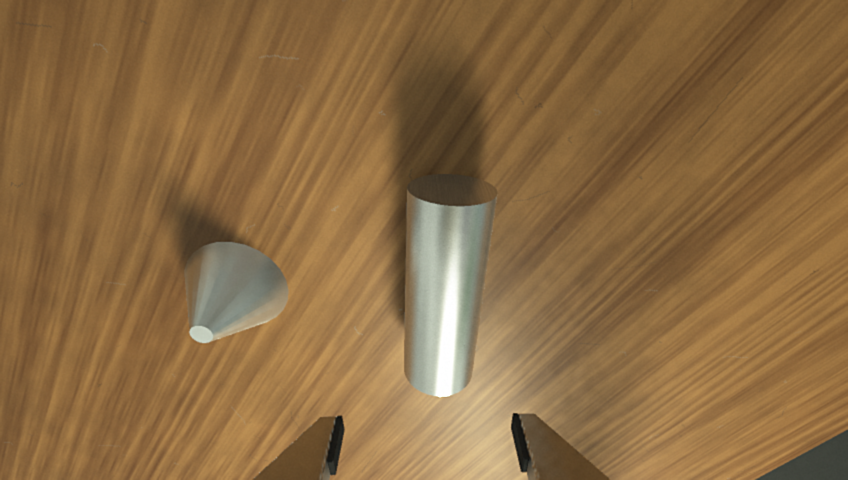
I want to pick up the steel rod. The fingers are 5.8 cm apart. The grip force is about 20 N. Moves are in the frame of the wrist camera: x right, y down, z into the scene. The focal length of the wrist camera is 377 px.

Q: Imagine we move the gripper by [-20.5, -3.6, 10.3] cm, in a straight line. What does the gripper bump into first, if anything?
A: The solid steel cone

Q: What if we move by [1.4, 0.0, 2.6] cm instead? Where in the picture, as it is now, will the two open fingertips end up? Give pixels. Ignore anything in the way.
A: [390, 391] and [530, 389]

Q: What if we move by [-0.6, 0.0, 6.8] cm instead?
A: [359, 360] and [470, 358]

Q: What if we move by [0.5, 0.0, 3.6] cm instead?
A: [372, 382] and [504, 380]

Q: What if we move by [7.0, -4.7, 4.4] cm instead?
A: [516, 273] and [642, 271]
